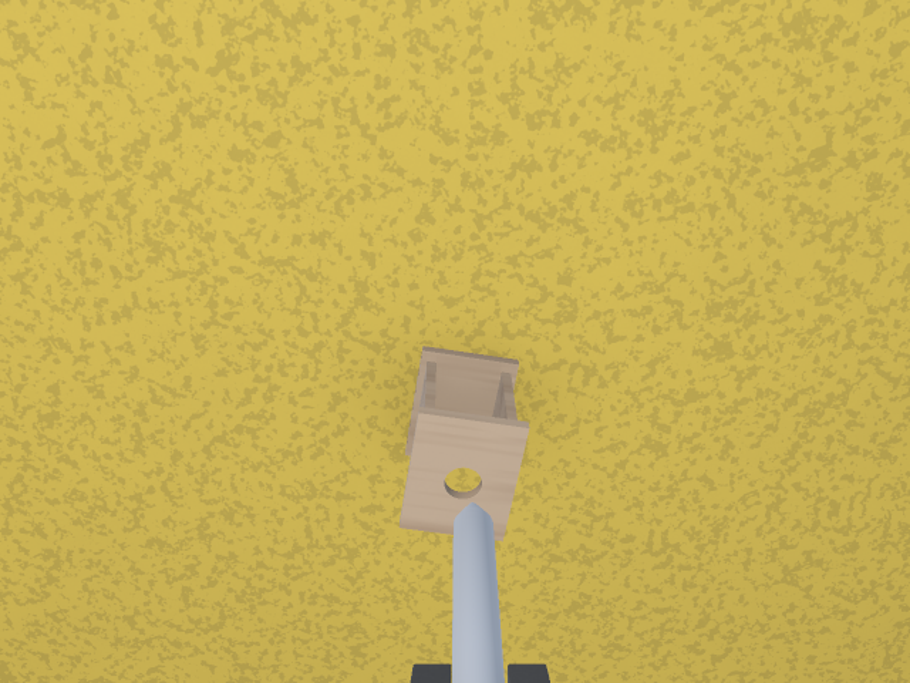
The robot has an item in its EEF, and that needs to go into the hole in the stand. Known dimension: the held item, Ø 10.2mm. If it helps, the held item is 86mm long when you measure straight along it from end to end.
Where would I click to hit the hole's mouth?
(463, 483)
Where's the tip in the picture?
(472, 506)
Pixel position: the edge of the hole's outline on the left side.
(444, 484)
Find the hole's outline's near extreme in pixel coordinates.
(462, 467)
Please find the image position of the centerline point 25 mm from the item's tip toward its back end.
(474, 561)
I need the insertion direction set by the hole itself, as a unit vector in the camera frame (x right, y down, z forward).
[-0.01, -0.42, 0.91]
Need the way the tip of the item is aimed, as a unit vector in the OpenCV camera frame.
[0.00, -0.33, 0.94]
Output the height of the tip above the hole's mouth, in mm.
19.0
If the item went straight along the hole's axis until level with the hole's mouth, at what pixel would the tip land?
(471, 466)
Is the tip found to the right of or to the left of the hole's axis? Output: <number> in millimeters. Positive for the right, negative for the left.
2.4
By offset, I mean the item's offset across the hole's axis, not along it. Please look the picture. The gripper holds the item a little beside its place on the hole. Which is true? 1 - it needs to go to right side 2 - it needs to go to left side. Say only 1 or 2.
2
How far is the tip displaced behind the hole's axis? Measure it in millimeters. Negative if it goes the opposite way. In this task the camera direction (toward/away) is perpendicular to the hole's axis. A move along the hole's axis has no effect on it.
-5.8
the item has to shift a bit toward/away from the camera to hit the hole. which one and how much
away, 5.8 mm
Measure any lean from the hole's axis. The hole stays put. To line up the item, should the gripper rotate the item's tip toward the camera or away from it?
Rotate the tip 6° toward the camera.
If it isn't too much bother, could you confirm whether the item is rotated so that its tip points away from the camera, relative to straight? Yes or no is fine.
Yes
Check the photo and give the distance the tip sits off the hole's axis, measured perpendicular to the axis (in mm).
6.3
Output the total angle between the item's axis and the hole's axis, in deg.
6
